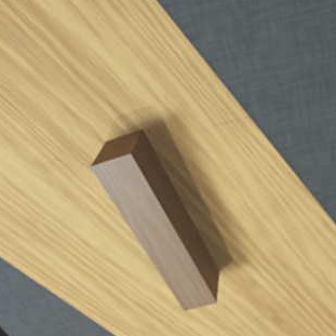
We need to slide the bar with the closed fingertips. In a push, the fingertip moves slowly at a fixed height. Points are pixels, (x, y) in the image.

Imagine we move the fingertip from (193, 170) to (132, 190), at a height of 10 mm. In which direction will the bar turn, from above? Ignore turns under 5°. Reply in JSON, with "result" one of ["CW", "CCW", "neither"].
{"result": "CCW"}
